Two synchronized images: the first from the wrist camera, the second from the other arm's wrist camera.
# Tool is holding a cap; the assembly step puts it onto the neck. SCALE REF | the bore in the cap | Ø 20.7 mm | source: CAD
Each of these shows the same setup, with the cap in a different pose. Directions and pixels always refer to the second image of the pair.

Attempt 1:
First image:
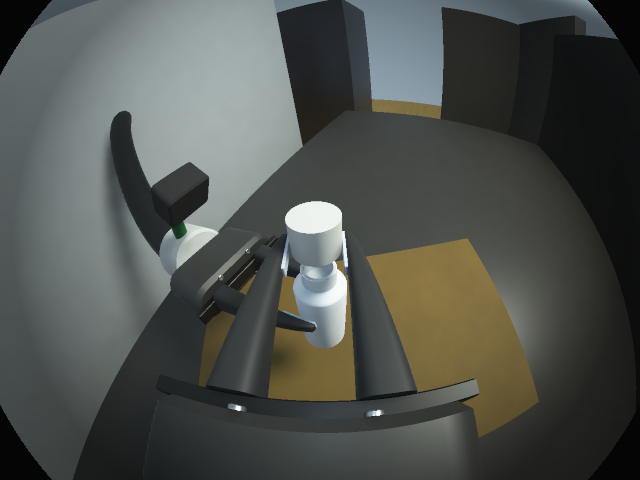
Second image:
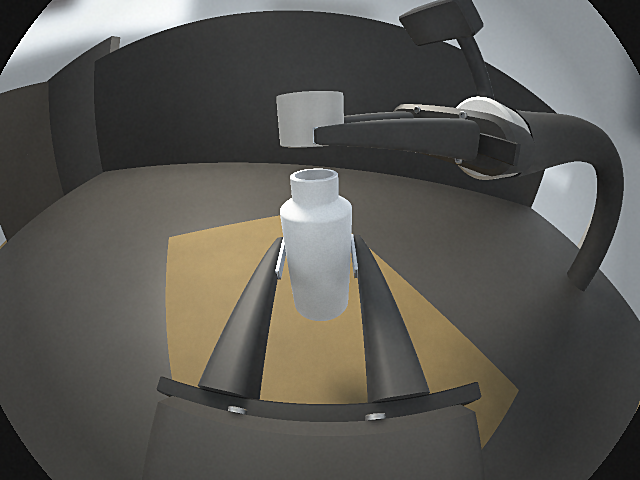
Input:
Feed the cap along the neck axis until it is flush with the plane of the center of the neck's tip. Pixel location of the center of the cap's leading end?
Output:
(314, 174)
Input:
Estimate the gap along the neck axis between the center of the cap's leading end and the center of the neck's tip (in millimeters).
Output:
13.5

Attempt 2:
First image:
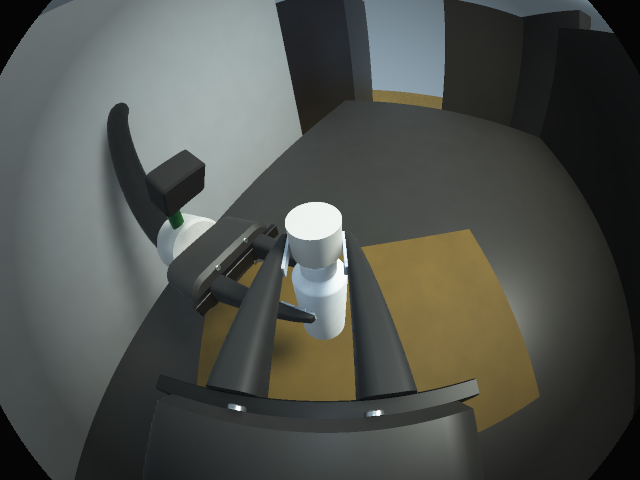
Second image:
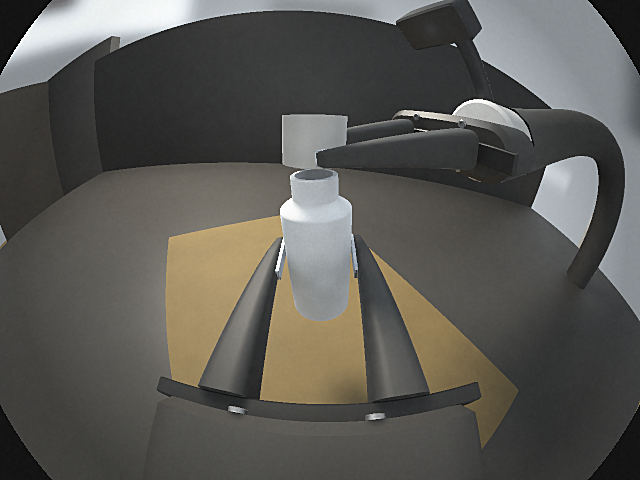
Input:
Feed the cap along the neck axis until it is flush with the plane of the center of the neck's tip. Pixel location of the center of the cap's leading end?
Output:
(314, 174)
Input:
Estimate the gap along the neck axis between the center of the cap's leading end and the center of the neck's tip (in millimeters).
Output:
4.9

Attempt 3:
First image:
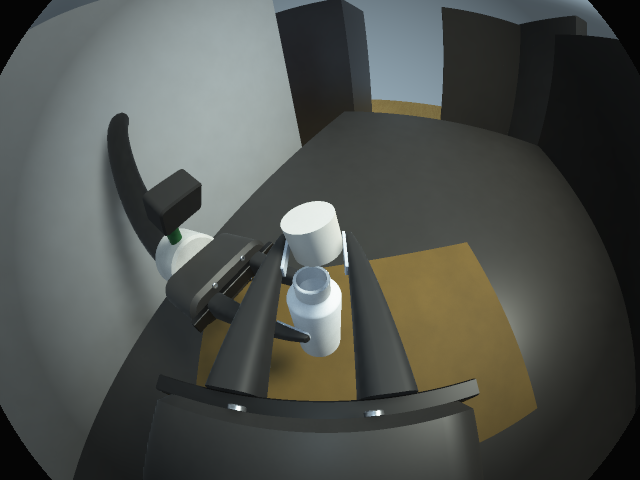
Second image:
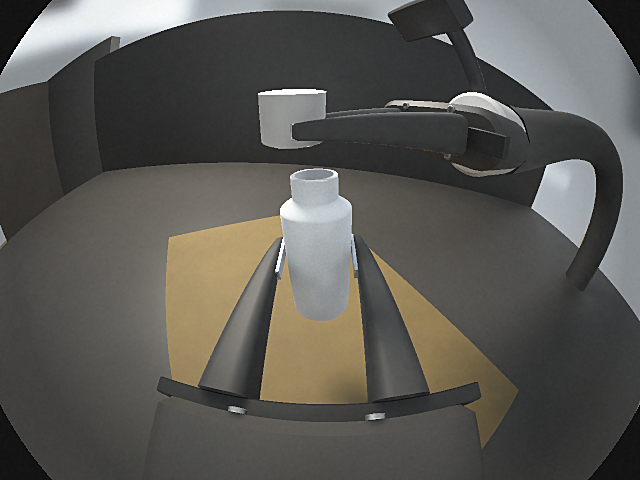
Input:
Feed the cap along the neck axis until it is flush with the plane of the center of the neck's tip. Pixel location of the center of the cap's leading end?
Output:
(295, 174)
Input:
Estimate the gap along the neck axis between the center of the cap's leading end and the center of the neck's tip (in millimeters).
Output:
15.4

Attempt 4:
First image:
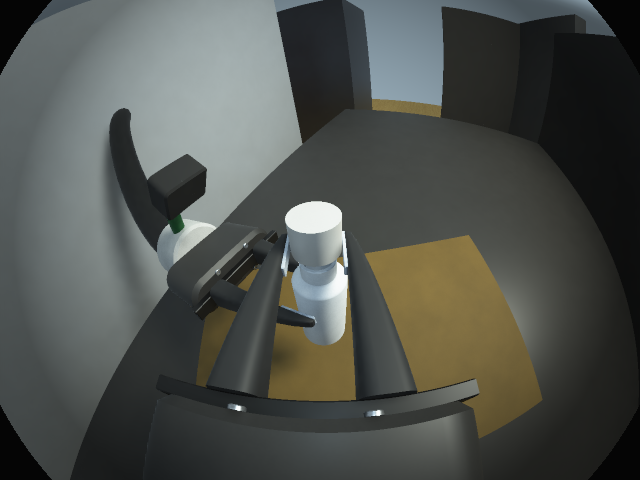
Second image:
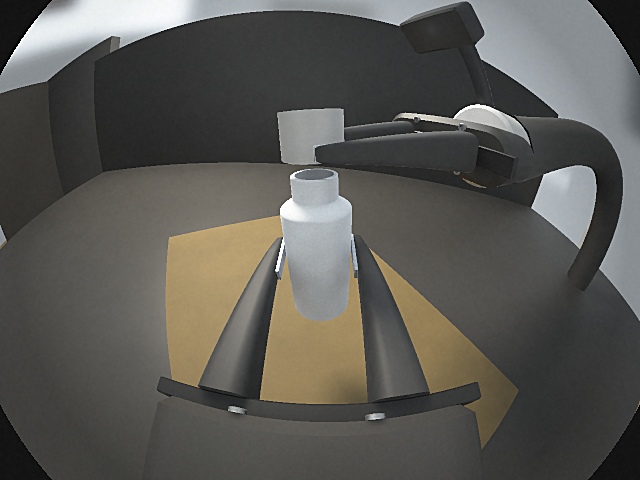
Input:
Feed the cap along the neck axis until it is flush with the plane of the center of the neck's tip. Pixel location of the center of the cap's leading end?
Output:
(313, 174)
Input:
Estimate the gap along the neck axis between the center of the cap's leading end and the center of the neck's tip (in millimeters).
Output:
7.1

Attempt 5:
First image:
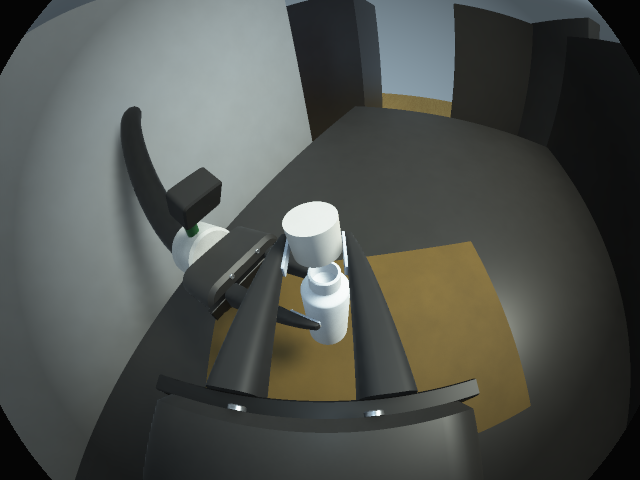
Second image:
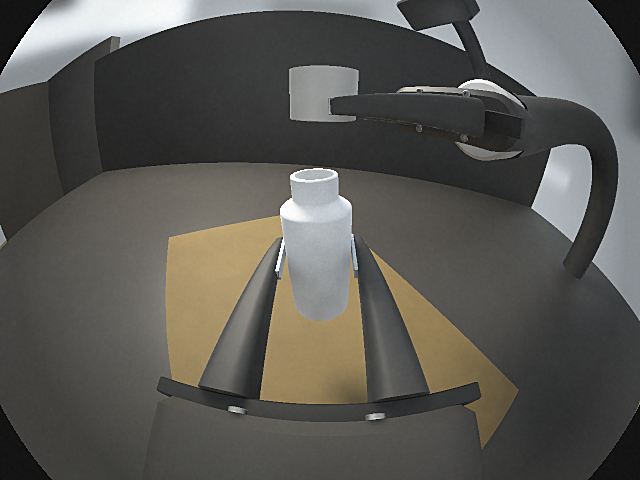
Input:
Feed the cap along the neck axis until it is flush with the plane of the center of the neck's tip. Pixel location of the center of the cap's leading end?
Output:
(325, 173)
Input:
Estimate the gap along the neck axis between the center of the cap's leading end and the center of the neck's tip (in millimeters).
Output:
23.3

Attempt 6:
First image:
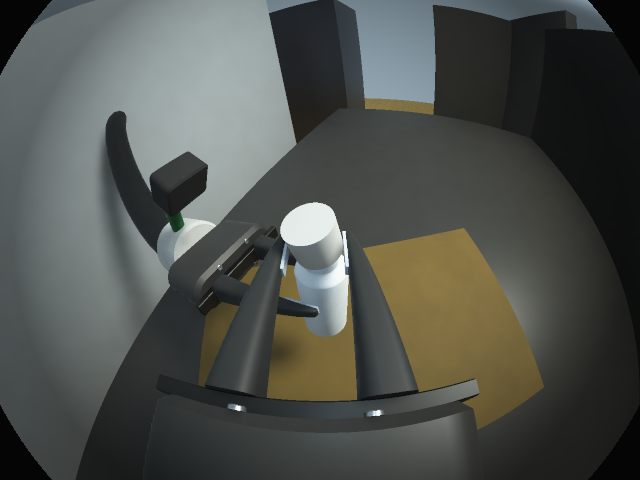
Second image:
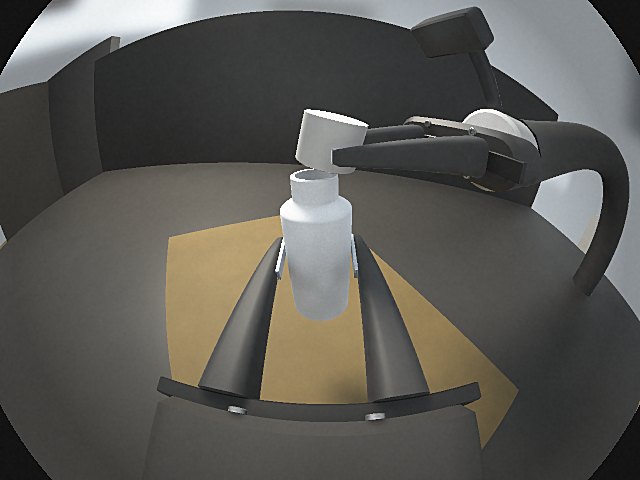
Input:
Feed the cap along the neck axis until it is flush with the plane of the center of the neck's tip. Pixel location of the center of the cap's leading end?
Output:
(325, 172)
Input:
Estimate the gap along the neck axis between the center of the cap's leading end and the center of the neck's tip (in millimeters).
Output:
4.7
